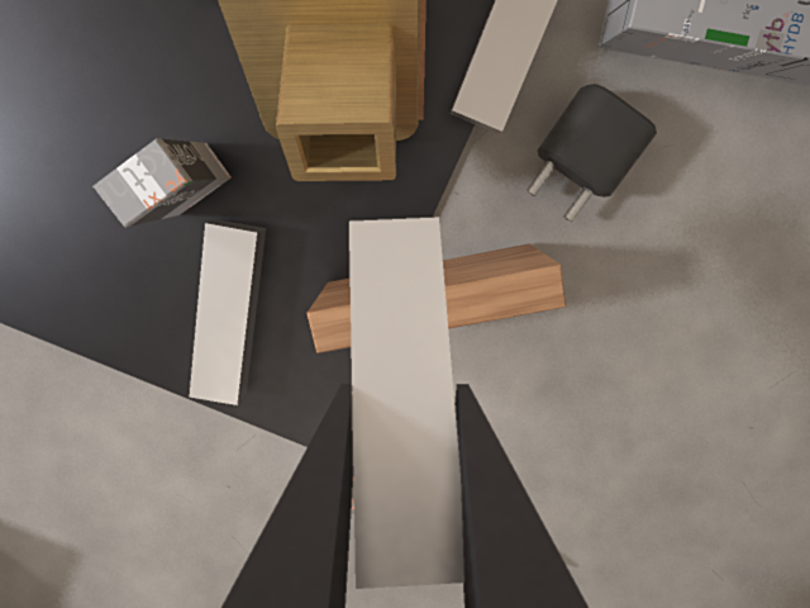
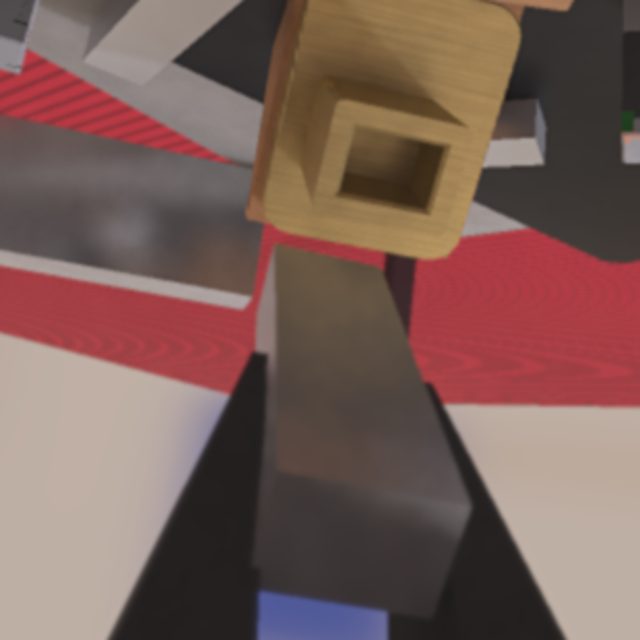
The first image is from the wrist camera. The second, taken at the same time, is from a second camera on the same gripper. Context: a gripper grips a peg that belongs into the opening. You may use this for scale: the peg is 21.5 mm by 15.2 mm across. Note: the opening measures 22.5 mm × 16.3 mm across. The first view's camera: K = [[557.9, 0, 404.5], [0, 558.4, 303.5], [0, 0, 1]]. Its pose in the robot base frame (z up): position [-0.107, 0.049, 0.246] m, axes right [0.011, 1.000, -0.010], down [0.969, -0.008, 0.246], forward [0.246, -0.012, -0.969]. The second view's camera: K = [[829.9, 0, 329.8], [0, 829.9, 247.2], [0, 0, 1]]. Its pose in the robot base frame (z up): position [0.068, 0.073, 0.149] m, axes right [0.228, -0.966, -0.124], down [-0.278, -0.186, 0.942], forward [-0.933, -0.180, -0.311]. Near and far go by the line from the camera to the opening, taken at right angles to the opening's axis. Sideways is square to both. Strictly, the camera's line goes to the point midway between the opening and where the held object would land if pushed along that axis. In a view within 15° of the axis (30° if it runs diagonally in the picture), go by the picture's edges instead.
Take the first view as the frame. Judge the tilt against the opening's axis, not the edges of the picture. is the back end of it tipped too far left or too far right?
right
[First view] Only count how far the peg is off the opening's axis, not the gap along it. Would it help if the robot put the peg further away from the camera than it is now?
Yes
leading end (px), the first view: (394, 234)
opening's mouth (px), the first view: (339, 154)
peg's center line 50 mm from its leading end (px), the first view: (404, 436)
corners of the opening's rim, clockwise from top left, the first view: (298, 137), (374, 136), (377, 169), (307, 170)
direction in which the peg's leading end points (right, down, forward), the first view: [-0.05, -0.93, 0.36]
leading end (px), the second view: (318, 290)
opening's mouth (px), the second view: (392, 170)
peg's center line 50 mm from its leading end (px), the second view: (337, 416)
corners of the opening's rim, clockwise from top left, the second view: (355, 127), (446, 147), (427, 211), (339, 193)
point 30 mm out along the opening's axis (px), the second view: (418, 207)
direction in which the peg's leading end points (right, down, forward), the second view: [-0.07, -0.31, 0.95]
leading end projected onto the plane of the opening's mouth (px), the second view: (303, 227)
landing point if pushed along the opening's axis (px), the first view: (395, 111)
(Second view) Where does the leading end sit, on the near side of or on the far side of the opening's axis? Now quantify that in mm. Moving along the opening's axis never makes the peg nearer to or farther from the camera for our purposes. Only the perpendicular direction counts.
far side, 4.0 mm
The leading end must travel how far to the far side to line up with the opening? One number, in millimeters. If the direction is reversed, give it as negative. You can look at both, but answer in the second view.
-4.0
